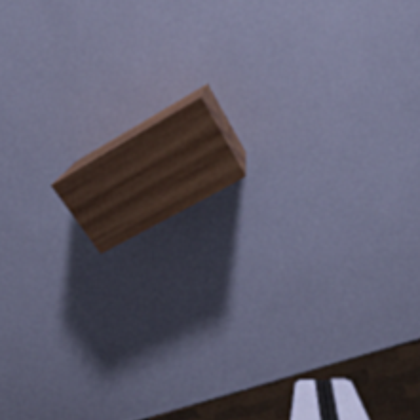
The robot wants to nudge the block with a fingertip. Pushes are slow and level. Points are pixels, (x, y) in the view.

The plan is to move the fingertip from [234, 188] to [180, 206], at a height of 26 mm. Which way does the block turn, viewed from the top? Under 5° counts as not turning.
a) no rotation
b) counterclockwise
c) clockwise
a
